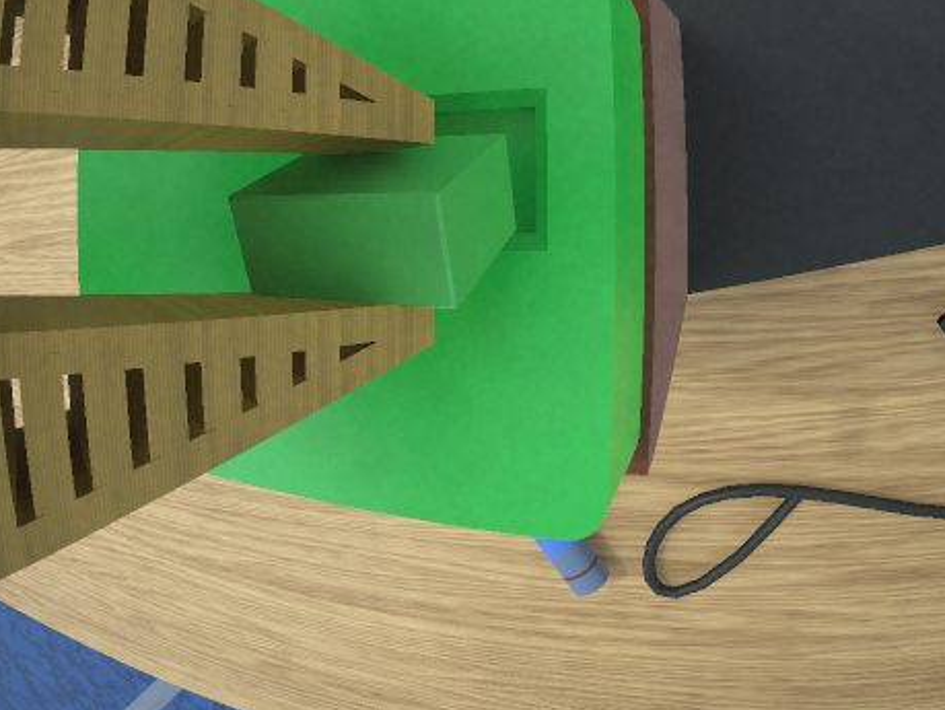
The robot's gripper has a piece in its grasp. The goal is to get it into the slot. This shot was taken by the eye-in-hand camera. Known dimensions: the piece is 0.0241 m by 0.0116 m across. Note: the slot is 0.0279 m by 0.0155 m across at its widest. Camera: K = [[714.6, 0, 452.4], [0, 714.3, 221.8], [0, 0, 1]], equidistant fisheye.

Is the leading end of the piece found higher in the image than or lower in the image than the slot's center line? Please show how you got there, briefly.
Leading end at (417, 183), slot at (423, 171)
Gap along the axis ≈ 2.2 mm
Pushed straight in, it lands at (424, 183)
Its miss has a component of 11.5 px down in the image
Scale that way ≈ 8.0 px/mm
Offset = 11.5 / 8.0 = 1.4 mm
=> lower
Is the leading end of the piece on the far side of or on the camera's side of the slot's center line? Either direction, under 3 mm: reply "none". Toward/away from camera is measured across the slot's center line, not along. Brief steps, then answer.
Leading end at (417, 183), slot at (423, 171)
Gap along the axis ≈ 2.2 mm
Pushed straight in, it lands at (424, 183)
Its miss has a component of 2.7 px towards the camera
Scale that way ≈ 7.3 px/mm
Offset = 2.7 / 7.3 = 0.4 mm
=> none
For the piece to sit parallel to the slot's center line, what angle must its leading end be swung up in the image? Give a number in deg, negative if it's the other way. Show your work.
Leading end at (417, 183)
20 mm back along its center line: (338, 247)
If it were straight, that would be at (332, 175)
The difference has a component of 72.1 px down in the image
At about 10.21 px/mm, that's 72.1 / 10.21 = 7.1 mm
Its tail end leans asin(7.1 / 20) = 21° that way, so its leading end points up in the image
=> -21
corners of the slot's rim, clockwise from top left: (328, 117), (530, 104), (532, 234), (328, 233)
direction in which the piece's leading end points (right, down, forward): [0.35, -0.37, 0.86]
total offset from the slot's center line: 1.5 mm
